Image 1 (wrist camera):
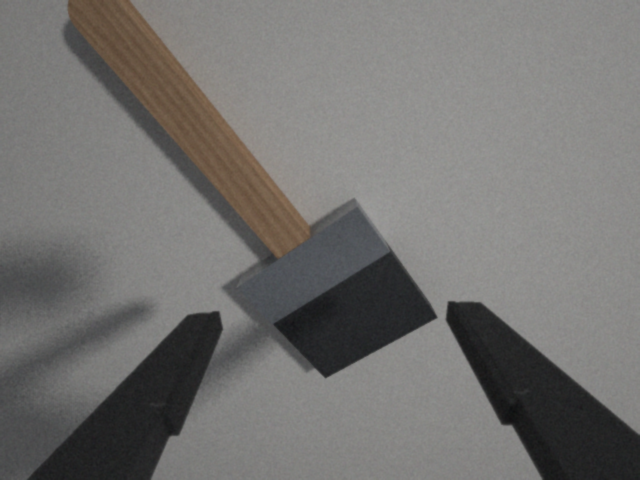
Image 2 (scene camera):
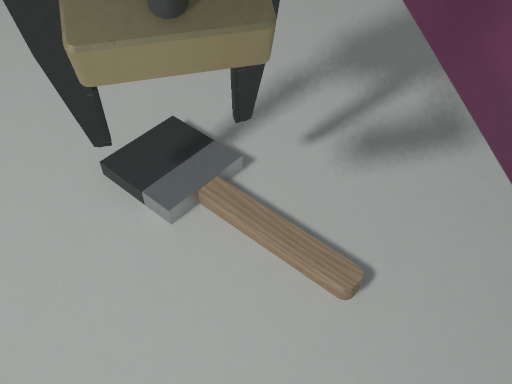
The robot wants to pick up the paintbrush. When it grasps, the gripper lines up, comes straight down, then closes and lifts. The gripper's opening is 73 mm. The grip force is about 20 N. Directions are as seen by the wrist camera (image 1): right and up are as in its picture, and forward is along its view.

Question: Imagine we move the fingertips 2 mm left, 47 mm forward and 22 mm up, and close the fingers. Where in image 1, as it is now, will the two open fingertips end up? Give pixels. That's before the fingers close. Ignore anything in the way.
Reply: (247, 248) and (404, 241)

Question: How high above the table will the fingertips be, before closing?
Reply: 5 mm

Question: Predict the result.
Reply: It's held firmly, and lifts cleanly.
